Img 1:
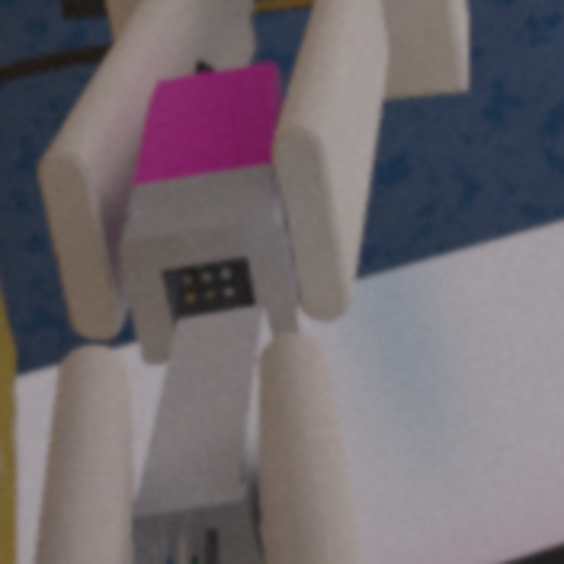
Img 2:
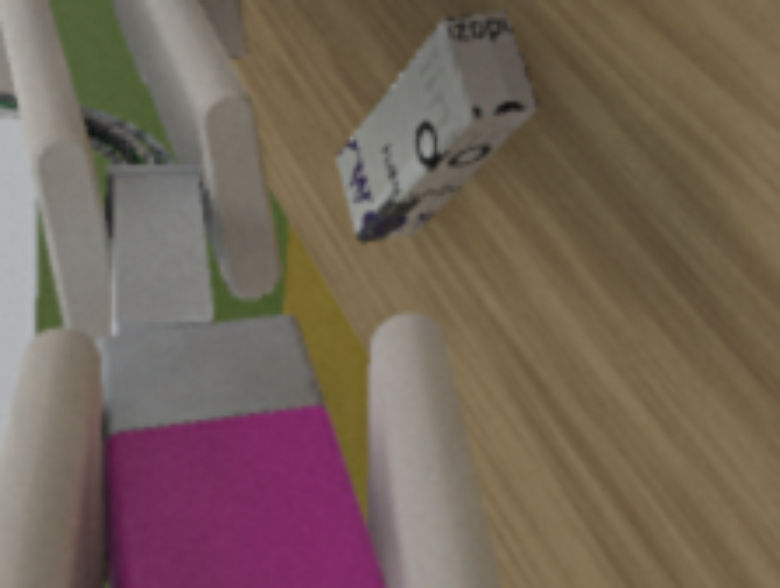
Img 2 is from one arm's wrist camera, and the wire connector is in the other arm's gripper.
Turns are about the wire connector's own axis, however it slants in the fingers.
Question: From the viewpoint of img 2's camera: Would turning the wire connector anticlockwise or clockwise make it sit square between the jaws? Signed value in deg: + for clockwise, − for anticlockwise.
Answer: -12
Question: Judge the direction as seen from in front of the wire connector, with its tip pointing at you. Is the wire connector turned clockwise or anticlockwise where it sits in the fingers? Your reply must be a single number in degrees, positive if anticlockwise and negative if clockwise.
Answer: -12
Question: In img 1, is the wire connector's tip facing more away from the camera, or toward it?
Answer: away
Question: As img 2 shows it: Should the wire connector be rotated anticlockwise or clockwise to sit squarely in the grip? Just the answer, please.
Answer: anticlockwise
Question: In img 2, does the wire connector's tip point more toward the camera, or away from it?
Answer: toward
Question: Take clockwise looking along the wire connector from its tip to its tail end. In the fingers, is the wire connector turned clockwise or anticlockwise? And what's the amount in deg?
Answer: clockwise, 12°
